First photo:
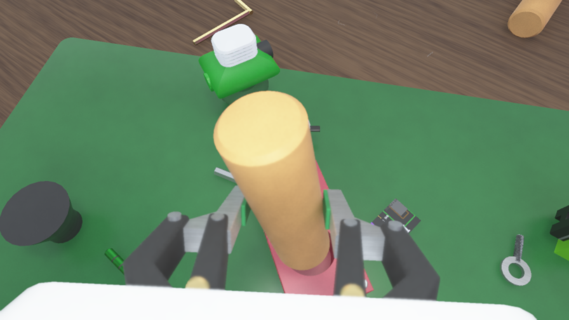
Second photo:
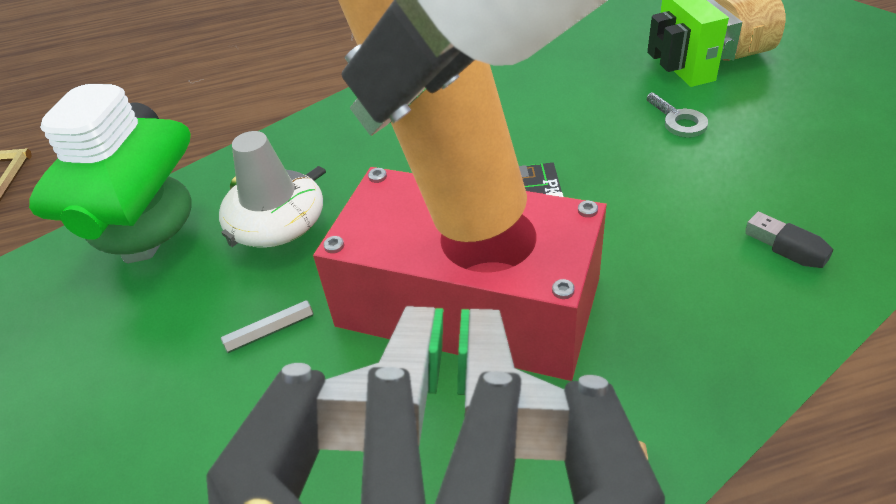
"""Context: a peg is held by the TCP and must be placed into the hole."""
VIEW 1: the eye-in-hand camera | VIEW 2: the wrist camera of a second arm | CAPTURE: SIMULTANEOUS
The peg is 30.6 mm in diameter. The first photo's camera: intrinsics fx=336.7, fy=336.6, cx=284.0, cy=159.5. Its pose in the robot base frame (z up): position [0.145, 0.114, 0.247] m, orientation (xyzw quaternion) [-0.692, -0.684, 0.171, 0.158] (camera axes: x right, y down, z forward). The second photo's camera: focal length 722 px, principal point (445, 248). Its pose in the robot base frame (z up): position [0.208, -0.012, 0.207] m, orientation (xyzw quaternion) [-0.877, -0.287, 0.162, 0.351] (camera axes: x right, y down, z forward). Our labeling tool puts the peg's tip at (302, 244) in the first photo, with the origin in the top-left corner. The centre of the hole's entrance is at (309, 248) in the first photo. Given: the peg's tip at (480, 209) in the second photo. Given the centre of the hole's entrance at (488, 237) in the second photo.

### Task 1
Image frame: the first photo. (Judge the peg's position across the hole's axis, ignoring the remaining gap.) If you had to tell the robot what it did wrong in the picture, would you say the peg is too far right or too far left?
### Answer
I'd say it's too far left.
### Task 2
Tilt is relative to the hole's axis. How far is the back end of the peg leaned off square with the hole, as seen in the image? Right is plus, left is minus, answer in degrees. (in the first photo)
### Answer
-9°
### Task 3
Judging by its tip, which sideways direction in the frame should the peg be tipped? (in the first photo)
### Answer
Left
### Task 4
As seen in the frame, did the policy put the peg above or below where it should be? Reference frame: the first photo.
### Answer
Below
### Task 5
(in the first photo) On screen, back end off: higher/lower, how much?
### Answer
Higher, 8°
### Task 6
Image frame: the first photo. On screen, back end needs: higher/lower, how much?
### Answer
Lower, 8°
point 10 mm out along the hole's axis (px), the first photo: (310, 244)
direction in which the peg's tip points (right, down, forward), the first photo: [0.17, 0.56, 0.81]
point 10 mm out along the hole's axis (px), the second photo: (486, 215)
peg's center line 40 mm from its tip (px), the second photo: (445, 110)
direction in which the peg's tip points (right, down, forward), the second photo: [0.28, 0.66, 0.70]
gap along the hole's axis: 16.3 mm
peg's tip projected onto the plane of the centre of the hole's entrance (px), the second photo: (483, 246)
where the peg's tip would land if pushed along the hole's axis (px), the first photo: (302, 250)
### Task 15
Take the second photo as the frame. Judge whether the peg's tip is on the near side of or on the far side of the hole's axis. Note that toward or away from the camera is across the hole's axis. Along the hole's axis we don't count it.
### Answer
near side
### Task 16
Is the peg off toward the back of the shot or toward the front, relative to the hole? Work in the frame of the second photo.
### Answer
Toward the front
